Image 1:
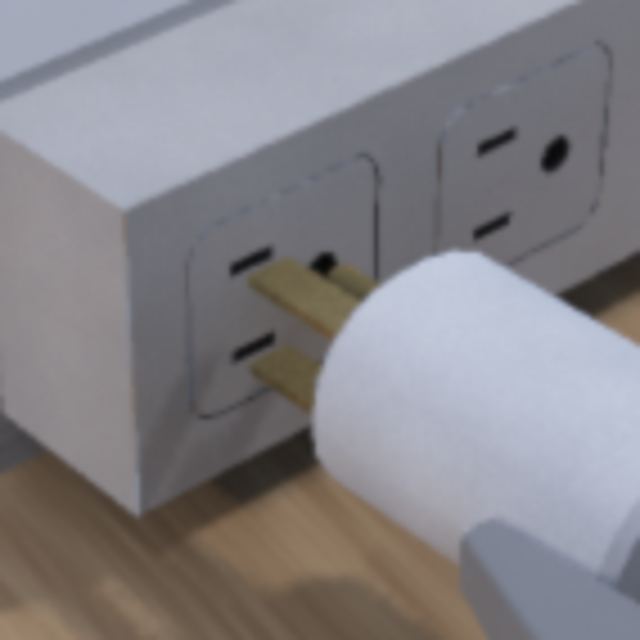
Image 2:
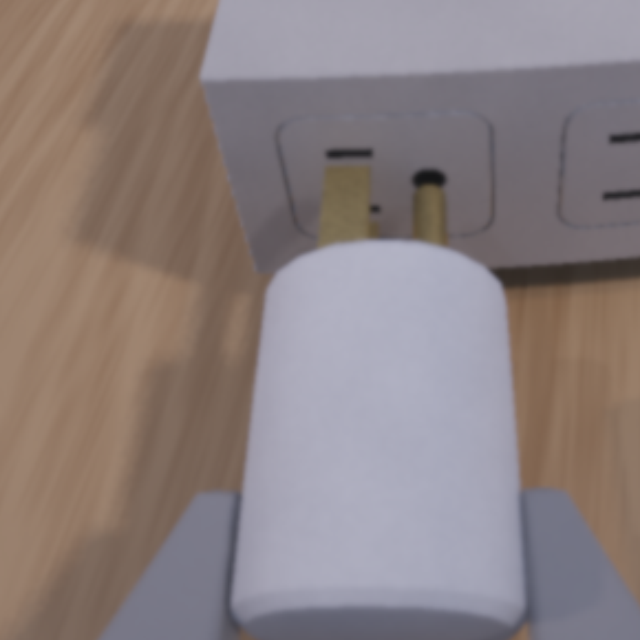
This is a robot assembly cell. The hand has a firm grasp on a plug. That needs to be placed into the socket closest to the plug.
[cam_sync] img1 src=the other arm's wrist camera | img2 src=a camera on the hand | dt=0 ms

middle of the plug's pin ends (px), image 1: [299, 297]
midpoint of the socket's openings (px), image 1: [284, 288]
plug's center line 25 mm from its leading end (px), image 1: [443, 390]
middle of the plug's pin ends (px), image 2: [388, 195]
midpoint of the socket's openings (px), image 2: [388, 181]
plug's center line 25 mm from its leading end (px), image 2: [385, 341]
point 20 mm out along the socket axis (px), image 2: [386, 293]
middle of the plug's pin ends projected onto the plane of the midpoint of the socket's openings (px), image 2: [388, 181]
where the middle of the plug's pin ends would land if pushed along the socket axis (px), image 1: [284, 288]

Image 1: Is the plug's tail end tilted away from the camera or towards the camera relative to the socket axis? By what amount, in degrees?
0 deg
